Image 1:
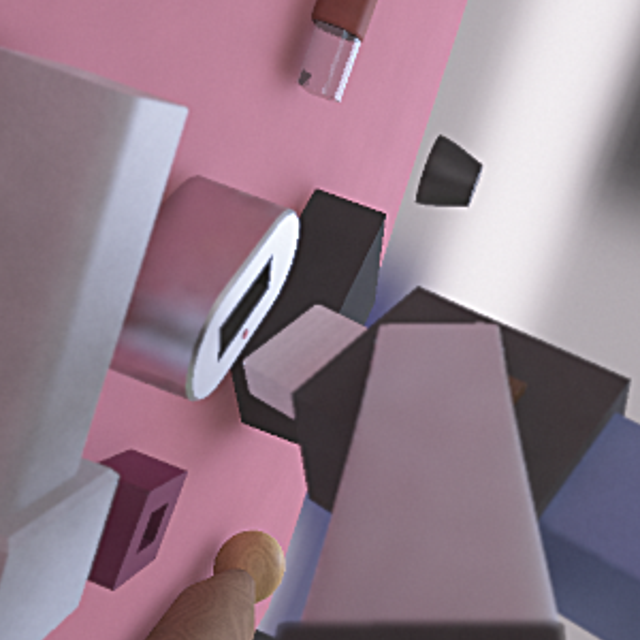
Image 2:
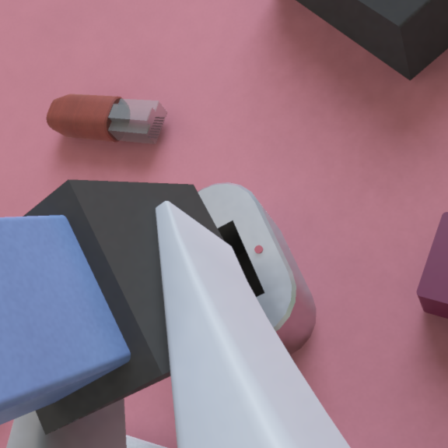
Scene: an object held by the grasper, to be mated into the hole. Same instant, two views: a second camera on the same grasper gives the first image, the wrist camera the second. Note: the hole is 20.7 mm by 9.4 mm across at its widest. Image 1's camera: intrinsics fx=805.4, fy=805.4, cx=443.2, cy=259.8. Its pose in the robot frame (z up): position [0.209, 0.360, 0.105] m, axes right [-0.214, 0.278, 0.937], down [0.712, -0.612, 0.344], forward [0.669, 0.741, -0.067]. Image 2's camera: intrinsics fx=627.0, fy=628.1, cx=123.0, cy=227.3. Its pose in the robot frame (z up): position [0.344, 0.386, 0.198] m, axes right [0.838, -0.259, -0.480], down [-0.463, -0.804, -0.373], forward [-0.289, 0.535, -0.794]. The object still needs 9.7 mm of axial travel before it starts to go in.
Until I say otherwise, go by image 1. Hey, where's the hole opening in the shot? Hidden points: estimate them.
(246, 306)
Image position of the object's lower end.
(282, 346)
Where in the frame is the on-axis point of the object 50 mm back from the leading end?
(533, 481)
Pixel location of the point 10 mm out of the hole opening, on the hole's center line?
(297, 325)
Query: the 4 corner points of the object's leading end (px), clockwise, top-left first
(242, 360), (315, 305), (318, 333), (249, 389)
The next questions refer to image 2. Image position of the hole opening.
(230, 264)
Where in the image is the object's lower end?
(222, 272)
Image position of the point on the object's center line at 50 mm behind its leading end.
(83, 304)
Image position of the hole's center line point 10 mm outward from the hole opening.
(215, 249)
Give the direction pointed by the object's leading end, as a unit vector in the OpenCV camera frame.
[0.56, -0.04, 0.83]
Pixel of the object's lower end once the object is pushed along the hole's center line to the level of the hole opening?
(237, 285)
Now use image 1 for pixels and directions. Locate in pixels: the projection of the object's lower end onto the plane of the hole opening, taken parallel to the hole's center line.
(231, 326)
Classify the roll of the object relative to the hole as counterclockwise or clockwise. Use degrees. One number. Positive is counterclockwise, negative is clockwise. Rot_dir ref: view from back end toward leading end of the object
-0.5
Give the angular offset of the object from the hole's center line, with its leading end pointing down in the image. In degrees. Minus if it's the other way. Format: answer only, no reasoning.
-5.6
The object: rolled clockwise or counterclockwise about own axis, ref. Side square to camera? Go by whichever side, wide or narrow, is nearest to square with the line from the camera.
clockwise
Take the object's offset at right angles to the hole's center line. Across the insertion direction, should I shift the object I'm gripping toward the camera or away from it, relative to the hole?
I should shift it away from the camera.
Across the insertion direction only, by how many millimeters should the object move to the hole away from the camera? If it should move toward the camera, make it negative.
+4.0 mm
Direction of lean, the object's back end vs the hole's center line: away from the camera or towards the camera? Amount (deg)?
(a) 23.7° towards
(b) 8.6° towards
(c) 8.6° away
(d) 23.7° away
a
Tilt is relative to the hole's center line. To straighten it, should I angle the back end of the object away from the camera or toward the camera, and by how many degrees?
Away from the camera, 23.7 degrees
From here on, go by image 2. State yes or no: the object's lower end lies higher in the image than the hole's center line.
no
